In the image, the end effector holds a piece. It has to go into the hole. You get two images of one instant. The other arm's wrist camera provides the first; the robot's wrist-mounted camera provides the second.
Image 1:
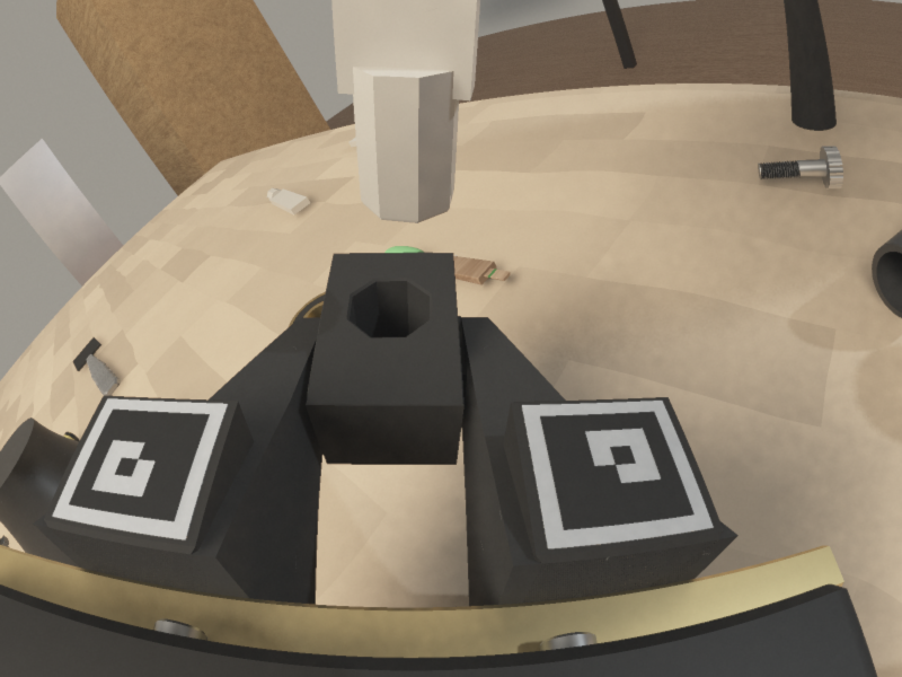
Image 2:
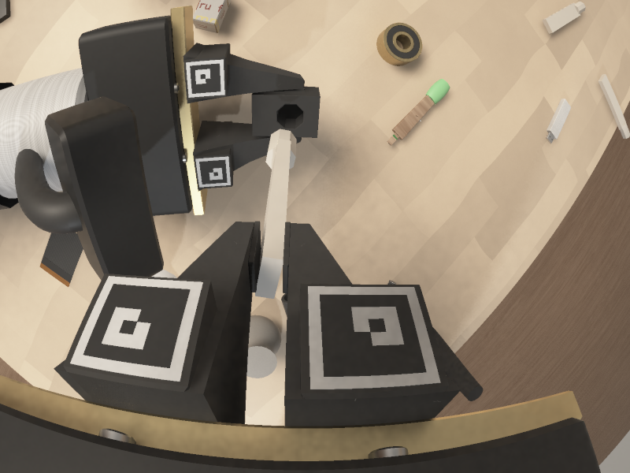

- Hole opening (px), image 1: [389, 306]
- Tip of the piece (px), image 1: [408, 198]
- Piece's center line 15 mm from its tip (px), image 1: [407, 78]
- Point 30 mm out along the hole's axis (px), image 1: [380, 118]
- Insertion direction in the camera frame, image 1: [-0.03, 0.65, 0.76]
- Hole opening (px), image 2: [290, 116]
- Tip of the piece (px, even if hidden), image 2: [282, 140]
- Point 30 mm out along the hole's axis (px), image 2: [288, 143]
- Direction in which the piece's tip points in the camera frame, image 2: [-0.02, -0.65, 0.76]
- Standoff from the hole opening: 20.6 mm
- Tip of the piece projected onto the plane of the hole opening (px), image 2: [285, 123]
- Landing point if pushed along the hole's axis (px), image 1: [410, 317]

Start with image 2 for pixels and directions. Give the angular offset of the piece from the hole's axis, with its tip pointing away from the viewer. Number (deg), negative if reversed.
0

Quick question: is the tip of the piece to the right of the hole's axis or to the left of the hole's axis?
Left

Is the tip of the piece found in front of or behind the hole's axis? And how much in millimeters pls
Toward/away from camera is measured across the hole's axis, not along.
3.3 mm behind

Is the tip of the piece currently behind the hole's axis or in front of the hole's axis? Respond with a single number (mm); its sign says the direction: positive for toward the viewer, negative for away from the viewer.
-3.3
